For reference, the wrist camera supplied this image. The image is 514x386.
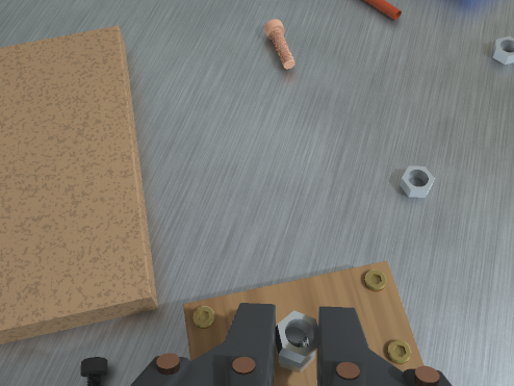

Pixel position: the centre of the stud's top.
x=295, y=331
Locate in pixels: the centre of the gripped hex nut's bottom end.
x=294, y=340
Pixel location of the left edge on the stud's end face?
x=283, y=330
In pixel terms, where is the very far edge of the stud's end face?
x=295, y=319
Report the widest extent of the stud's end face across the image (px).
24 px
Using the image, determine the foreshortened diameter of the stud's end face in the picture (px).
23 px
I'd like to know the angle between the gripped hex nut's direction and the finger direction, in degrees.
61°
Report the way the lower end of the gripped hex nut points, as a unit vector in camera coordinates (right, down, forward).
[-0.18, 0.60, 0.78]
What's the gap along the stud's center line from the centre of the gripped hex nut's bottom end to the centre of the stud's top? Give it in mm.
2.6 mm
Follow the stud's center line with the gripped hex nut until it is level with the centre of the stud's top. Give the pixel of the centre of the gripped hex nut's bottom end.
x=294, y=343
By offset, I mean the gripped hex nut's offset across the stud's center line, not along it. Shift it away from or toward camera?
Away
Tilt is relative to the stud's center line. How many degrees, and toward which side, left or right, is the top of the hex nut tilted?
13 degrees, right
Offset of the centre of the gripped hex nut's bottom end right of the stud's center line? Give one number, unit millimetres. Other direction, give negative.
-0.2
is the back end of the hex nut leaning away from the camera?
yes
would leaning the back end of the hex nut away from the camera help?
no
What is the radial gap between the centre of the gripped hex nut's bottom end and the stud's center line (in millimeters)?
3.1 mm
